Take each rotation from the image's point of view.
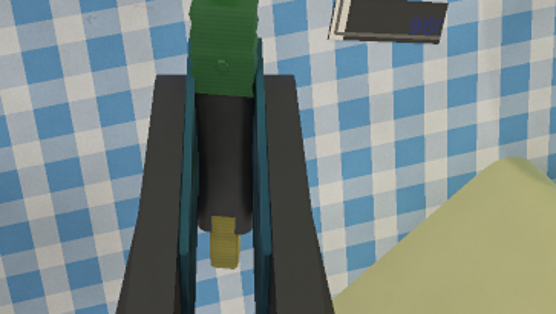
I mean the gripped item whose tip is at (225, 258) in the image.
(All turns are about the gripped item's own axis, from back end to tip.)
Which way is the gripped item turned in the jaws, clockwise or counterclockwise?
clockwise
